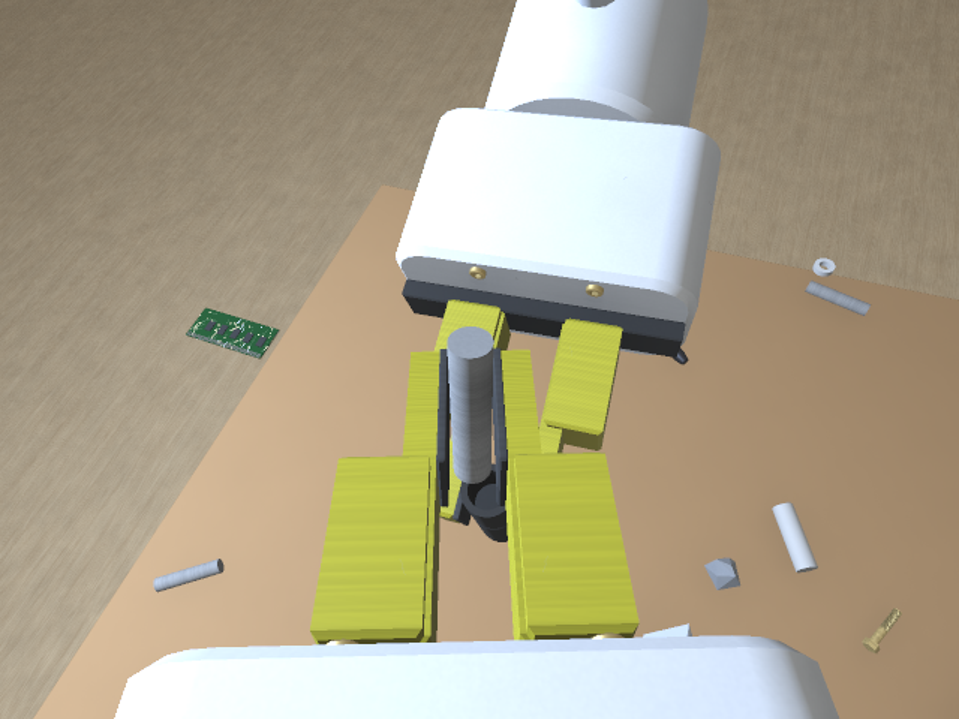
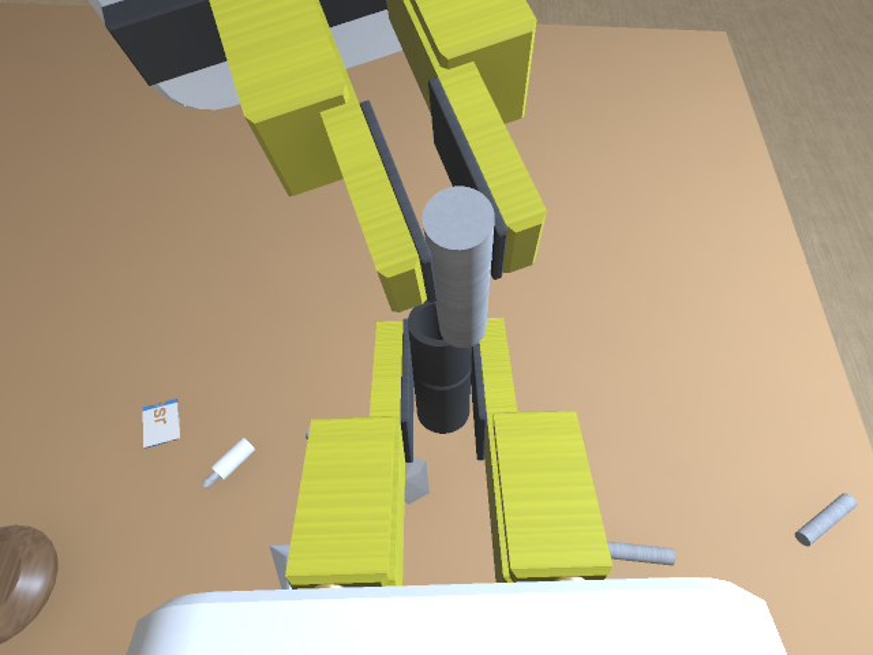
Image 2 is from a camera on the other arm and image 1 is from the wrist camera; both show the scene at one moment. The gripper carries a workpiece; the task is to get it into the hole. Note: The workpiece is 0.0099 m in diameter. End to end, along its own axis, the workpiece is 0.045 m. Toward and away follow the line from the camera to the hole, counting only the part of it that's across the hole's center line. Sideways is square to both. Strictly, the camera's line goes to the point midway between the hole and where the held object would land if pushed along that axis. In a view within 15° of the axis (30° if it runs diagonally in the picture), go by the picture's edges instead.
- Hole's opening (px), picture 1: (487, 489)
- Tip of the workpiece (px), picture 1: (472, 467)
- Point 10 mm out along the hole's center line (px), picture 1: (482, 479)
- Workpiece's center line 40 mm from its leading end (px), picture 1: (470, 359)
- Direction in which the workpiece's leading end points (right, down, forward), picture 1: [0.00, 0.71, 0.71]
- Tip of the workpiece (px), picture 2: (462, 325)
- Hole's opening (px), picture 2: (440, 320)
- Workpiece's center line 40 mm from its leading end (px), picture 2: (459, 236)
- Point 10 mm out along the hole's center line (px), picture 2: (439, 289)
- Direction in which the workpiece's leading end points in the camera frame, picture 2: [0.06, 0.32, 0.94]
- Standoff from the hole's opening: 3 mm
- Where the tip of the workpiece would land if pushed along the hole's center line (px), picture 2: (462, 334)
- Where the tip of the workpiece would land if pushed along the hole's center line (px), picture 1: (474, 470)

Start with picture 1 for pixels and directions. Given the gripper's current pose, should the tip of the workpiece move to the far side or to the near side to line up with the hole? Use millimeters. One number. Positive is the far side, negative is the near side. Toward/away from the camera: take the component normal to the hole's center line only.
-6

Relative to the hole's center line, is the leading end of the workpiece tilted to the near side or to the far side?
Near side

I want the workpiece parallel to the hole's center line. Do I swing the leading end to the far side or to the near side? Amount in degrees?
Far side, 14°

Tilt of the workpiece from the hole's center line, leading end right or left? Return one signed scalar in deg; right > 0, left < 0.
-15
